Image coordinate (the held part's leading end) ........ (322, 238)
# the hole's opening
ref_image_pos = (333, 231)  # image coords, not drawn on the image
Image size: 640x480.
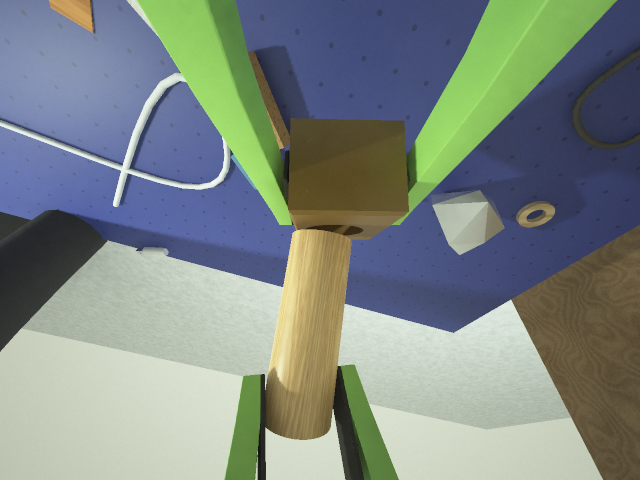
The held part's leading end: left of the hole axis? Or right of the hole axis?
left
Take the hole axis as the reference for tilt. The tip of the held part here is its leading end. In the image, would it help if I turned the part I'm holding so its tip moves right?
No
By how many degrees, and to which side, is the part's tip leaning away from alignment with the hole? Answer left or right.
7.5 degrees, right
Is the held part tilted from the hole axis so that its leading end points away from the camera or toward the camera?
away
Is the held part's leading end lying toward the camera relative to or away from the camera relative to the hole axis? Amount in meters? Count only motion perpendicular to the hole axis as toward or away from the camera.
Unclear from this view: probably between 0.009 m toward and 0.003 m away. I'd look again from closer, or from another side.
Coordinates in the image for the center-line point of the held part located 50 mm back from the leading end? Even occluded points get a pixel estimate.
(307, 339)
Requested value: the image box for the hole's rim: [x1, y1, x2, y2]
[304, 224, 363, 236]
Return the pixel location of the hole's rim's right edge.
(363, 231)
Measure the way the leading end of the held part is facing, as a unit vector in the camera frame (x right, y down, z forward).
[0.14, -0.96, 0.23]
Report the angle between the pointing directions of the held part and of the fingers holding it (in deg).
35.0 degrees
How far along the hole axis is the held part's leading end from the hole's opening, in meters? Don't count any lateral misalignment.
0.005 m
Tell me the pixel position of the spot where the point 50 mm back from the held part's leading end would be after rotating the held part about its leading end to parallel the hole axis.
(321, 338)
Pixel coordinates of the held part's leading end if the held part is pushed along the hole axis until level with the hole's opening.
(322, 229)
